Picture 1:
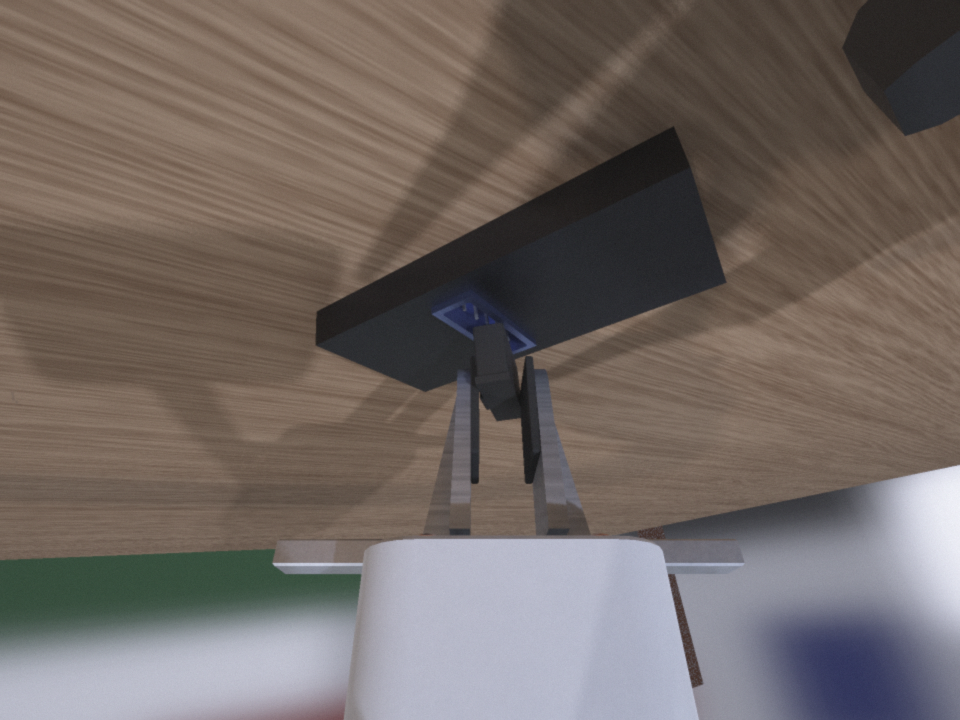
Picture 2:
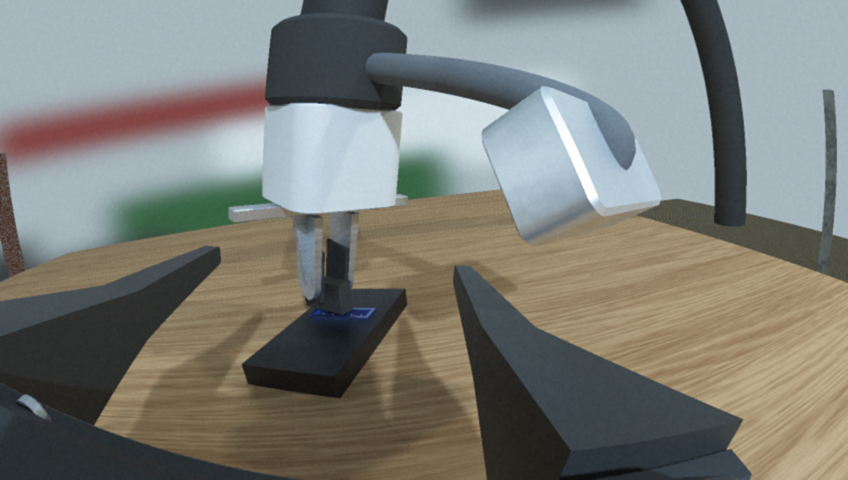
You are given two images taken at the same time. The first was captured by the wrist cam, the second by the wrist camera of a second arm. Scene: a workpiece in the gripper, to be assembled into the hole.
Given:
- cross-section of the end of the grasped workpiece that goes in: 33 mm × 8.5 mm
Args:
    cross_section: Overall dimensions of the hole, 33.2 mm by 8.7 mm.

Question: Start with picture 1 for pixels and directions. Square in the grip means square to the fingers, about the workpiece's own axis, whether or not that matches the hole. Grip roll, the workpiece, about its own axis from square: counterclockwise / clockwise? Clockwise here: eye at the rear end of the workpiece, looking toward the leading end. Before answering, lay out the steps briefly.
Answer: Across its leading end, its midline runs from x=483, y=351 to x=510, y=346
Square in the fingers, that would run from x=482, y=349 to x=510, y=347
So it's rolled about 12° counterclockwise
Final answer: Counterclockwise

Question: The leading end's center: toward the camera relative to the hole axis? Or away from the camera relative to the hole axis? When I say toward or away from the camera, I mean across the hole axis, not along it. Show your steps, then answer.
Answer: Picture 1: leading end at x=496, y=348, hole at x=488, y=331
Picture 2: leading end at x=328, y=307, hole at x=341, y=312
Let g be the gap along the axis, d the offset away from picture 1's camera, and s the offset to the right in picture 1
s ≈ 1.7 mm
In picture 1 it looks 5.6 mm out along the axis: 0.88 g + 0.48 d = 5.6
In picture 2 it looks -6.9 mm across the axis (right is positive): -0.56 d - 0.83 s = -6.9
Solving: g = 1.0 mm, d = 9.8 mm
Final answer: Away

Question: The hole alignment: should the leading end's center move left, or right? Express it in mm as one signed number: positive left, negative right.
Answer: 1.7

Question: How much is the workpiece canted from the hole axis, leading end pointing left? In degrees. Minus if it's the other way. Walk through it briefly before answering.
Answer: Leading end at x=496, y=348
10 mm back along its center line: x=500, y=379
If it were straight, that would be at x=501, y=379
The difference has a component of 1.1 px left
At about 3.42 px/mm, that's 1.1 / 3.42 = 0.3 mm
Its rear end leans asin(0.3 / 10) = 2° that way, so its leading end points right
Final answer: -2

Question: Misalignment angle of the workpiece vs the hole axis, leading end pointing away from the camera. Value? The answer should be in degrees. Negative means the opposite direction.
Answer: -1

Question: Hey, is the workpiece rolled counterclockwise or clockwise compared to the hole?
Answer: Clockwise

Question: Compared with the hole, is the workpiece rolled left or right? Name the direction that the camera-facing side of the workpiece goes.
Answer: Right
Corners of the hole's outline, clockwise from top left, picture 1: x=441, y=314, x=469, y=302, x=528, y=345, x=503, y=354
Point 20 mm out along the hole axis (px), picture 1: x=497, y=396
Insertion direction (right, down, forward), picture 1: [-0.11, -0.90, 0.43]
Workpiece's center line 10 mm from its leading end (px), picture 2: x=325, y=291
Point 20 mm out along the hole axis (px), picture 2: x=335, y=278
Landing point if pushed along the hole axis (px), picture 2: x=329, y=309
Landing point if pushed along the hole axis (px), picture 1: x=496, y=345

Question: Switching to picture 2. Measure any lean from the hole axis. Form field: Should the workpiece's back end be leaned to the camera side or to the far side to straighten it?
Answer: The back end should be leaned 2° to the camera side.
